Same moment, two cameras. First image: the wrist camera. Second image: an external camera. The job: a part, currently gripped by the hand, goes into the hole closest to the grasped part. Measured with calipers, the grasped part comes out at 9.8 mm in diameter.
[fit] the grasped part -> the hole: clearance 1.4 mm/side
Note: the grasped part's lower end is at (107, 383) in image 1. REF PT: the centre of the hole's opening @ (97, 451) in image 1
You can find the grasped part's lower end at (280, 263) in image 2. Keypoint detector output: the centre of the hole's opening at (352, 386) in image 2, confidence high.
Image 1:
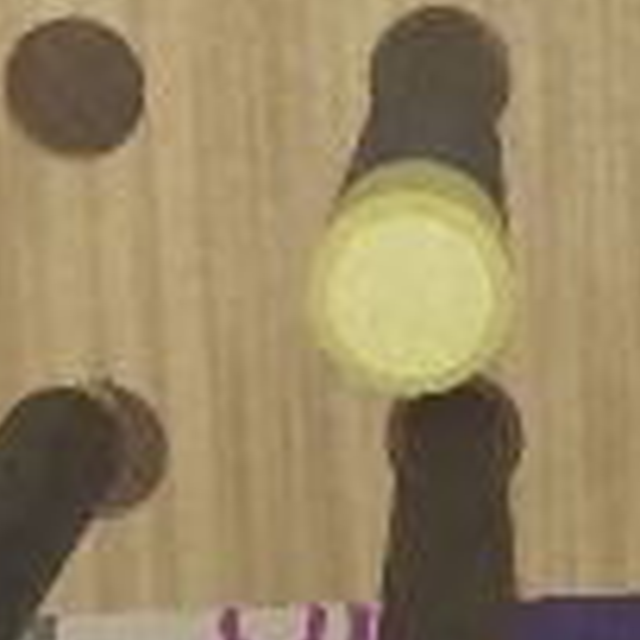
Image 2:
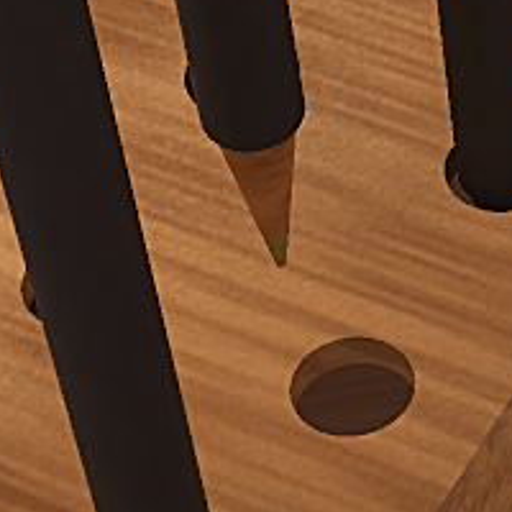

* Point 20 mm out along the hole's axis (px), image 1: (67, 501)
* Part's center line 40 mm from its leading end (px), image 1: (22, 504)
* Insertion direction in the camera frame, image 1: [-0.03, -0.22, 0.98]
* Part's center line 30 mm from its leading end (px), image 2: (243, 61)
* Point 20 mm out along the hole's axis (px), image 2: (330, 256)
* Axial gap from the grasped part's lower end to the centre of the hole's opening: 12 mm
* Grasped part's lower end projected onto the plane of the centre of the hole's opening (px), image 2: (295, 339)
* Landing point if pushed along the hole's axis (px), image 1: (123, 358)
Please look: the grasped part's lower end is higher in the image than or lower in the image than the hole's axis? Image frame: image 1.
Higher
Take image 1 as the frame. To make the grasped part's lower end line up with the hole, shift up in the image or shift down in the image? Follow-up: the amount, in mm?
Down, 8 mm
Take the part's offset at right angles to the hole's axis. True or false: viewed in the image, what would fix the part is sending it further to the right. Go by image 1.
False
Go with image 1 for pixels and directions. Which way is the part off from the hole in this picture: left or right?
right
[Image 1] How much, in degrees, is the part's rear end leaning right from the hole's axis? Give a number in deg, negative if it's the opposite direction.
-2
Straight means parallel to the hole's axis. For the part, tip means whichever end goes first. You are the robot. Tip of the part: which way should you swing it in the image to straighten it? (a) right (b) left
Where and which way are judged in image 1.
b
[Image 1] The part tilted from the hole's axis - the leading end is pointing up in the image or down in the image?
Up
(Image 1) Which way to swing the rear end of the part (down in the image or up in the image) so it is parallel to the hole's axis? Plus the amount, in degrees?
Up, 2°
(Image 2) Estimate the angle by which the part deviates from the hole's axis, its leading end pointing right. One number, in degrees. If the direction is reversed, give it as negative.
0
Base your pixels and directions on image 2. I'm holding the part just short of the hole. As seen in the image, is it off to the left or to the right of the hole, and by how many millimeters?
To the left, 5 mm
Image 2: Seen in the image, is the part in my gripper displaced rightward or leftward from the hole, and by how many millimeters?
Leftward, 5 mm
